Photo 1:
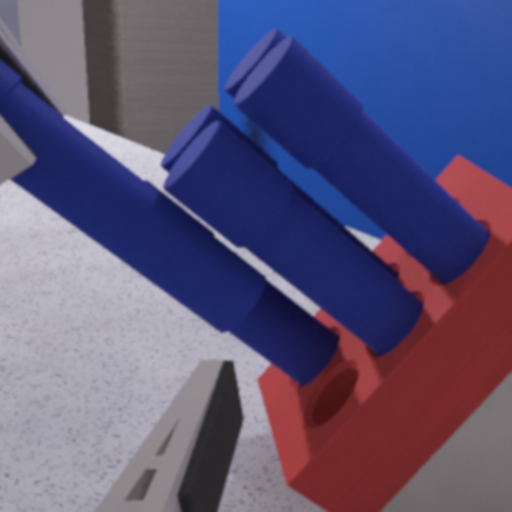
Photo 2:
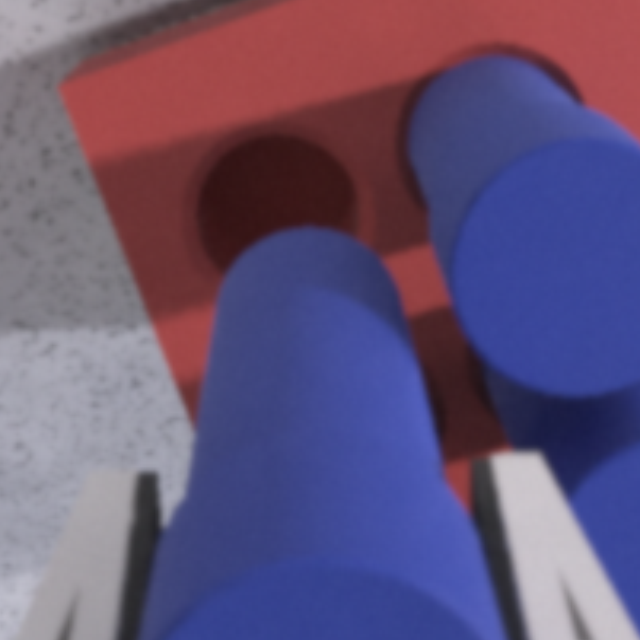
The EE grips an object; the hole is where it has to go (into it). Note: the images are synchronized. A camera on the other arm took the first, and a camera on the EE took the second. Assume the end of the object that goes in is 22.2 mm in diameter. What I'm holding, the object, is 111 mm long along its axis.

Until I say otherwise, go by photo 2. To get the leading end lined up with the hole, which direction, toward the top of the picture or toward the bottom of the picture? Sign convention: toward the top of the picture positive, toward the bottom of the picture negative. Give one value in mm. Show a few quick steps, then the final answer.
Leading end at (309, 322), hole at (278, 219)
Gap along the axis ≈ 41.4 mm
Pushed straight in, it lands at (306, 250)
Its miss has a component of 31.4 px toward the bottom of the picture
Scale that way ≈ 7.24 px/mm
Offset = 31.4 / 7.24 = 4.3 mm
So: 4.3
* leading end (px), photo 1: (242, 303)
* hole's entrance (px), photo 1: (331, 393)
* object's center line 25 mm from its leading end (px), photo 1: (175, 253)
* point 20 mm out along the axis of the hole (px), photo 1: (284, 358)
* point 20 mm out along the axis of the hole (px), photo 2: (277, 248)
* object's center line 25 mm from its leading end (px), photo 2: (311, 379)
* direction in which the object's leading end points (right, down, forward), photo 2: [-0.01, -0.33, 0.94]
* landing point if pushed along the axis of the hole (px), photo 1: (340, 378)
